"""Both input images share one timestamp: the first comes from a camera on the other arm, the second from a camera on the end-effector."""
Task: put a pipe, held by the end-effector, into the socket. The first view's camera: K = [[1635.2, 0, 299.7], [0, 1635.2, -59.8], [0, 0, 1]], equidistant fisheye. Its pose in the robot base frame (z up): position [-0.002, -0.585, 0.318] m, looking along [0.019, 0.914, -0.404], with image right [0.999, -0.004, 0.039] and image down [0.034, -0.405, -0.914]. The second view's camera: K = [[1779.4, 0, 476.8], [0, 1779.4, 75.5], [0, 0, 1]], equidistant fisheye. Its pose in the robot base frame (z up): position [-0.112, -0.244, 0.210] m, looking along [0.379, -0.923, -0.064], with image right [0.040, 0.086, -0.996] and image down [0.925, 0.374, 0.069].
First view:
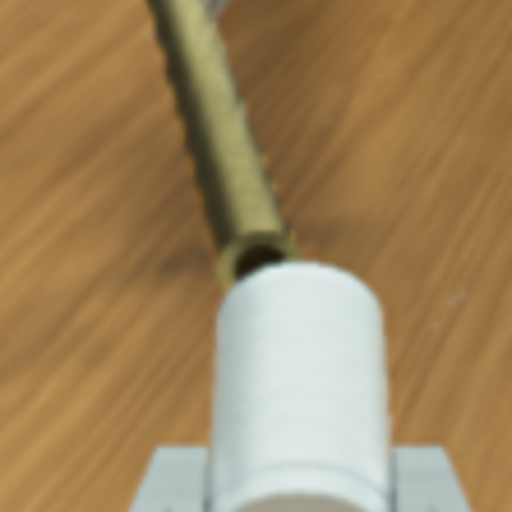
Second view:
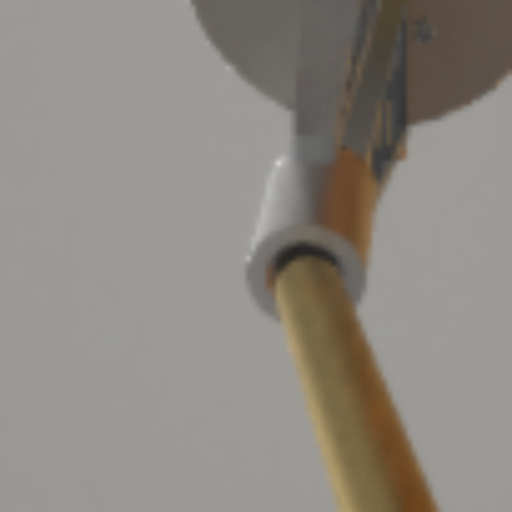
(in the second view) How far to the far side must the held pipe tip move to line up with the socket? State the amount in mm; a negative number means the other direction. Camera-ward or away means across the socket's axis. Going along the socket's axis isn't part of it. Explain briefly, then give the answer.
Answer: The second view: tip at (309, 290), socket at (306, 277)
The first view: tip at (260, 268), socket at (300, 327)
Let g be the gap along the axis, d the offset away from the second view's camera, and s the offset to the right in the second view
s ≈ 0.7 mm
In the second view it looks 1.5 mm out along the axis: 0.49 g + 0.87 d = 1.5
In the first view it looks 6.1 mm out along the axis: 0.68 g + 0.15 d - 0.72 s = 6.1
Solving: g = 10.7 mm, d = -4.3 mm
Answer: 4.3
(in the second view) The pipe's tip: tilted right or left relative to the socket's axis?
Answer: Left
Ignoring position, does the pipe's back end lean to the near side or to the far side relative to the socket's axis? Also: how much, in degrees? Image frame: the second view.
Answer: Near side, 12°
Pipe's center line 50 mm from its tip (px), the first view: (203, 89)
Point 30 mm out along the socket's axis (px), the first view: (300, 146)
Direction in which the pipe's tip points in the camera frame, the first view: [0.17, 0.29, -0.94]
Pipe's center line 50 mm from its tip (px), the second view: (364, 445)
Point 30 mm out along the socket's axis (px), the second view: (283, 397)
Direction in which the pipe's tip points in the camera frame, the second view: [-0.20, -0.21, 0.96]
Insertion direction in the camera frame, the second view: [0.01, -0.38, 0.93]
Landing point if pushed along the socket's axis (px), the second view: (316, 251)
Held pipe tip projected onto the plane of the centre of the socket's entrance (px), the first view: (258, 339)
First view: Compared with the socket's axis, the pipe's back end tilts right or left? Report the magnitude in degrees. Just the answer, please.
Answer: Left, 10°
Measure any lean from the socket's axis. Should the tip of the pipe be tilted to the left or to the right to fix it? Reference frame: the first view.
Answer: The tip should be tilted to the left.
